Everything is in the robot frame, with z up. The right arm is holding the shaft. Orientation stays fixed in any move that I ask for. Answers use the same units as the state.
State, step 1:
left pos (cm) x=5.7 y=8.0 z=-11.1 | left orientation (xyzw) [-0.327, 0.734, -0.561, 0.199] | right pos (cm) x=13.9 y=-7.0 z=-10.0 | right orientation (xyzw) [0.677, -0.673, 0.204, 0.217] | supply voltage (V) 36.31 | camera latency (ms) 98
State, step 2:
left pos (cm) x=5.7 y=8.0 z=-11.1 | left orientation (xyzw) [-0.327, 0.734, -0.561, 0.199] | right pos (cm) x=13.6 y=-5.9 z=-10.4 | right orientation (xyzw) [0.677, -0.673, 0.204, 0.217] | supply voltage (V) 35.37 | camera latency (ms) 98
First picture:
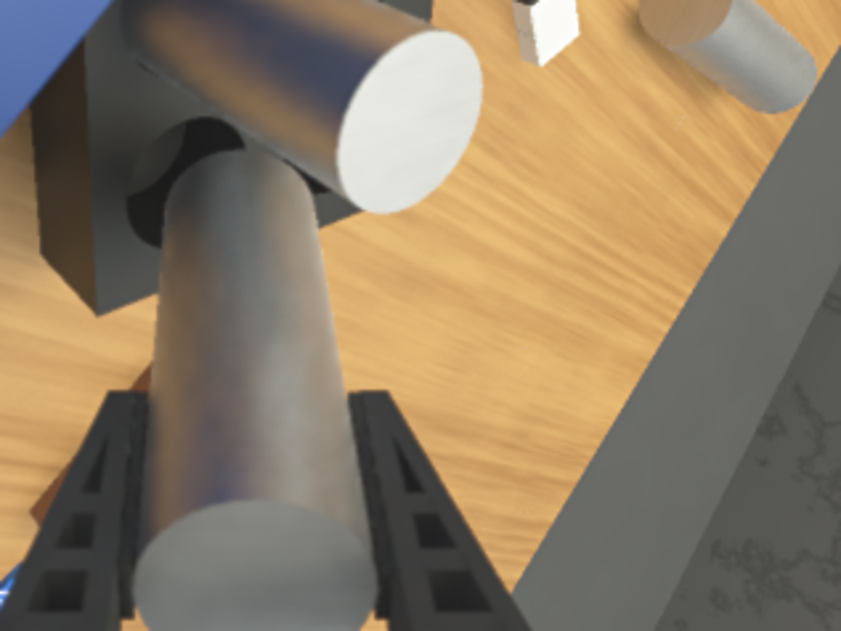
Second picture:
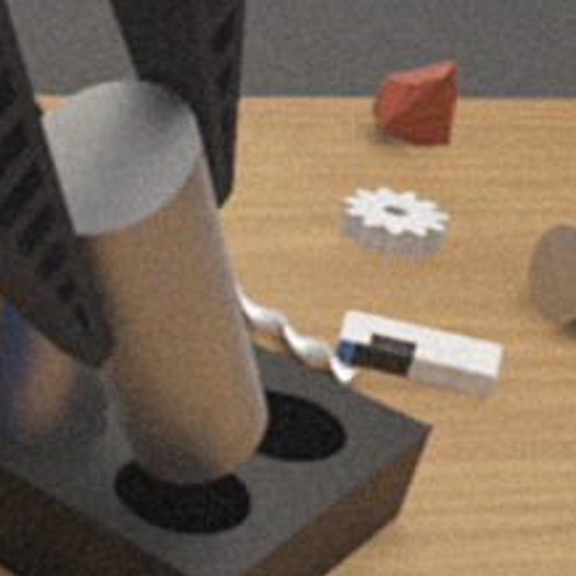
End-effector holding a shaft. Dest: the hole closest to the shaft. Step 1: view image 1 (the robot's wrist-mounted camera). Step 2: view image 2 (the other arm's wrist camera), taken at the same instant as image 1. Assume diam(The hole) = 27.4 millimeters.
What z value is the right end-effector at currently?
-10.4 cm
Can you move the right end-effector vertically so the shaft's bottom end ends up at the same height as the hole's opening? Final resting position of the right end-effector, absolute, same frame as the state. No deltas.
x=13.6 y=-5.9 z=-12.0
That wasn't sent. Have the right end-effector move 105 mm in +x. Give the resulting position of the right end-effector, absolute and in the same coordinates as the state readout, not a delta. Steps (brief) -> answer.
Now at x=13.6 y=-5.9 z=-10.4
Move by x=10.5 y=0.0 z=0.0
x: 13.6 + 10.5 = 24.1
y: -5.9 + 0.0 = -5.9
z: -10.4 + 0.0 = -10.4
=> x=24.1 y=-5.9 z=-10.4
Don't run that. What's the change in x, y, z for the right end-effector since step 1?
x=-0.3 y=1.1 z=-0.4
